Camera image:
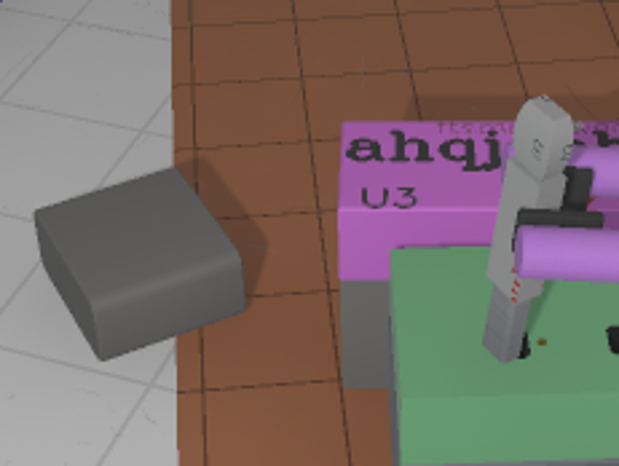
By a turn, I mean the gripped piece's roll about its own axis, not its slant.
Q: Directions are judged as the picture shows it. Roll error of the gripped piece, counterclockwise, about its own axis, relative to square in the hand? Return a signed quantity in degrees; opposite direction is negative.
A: 32
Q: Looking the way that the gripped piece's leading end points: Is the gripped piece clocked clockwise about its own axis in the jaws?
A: no
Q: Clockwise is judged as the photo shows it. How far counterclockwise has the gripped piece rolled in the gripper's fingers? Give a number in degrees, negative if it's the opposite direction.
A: 32
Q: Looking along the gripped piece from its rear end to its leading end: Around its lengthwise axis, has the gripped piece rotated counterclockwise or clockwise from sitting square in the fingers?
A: counterclockwise
